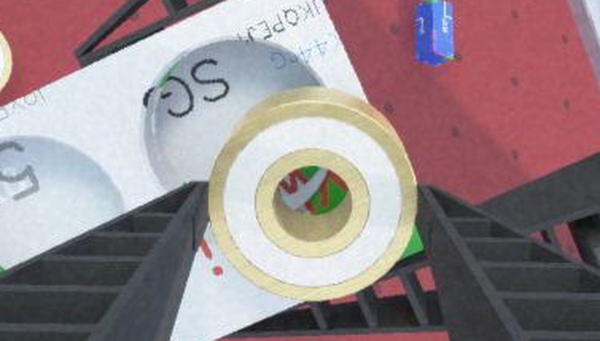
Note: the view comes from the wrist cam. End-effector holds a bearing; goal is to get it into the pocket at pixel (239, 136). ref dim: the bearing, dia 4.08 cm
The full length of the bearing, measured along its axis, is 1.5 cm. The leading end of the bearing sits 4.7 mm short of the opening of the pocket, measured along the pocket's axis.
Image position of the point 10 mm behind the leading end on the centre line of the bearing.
[312, 196]
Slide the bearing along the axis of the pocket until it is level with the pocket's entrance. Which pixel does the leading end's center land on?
[313, 174]
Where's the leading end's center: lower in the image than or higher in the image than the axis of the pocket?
Lower
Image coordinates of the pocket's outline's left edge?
[143, 136]
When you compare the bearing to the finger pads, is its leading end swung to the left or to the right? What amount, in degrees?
0°
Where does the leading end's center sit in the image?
[313, 180]
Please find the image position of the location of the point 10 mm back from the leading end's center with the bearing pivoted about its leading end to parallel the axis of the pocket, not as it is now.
[313, 195]
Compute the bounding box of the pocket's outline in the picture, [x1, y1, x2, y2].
[143, 39, 335, 227]
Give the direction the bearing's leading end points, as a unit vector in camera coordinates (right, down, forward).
[0.01, -0.22, 0.97]
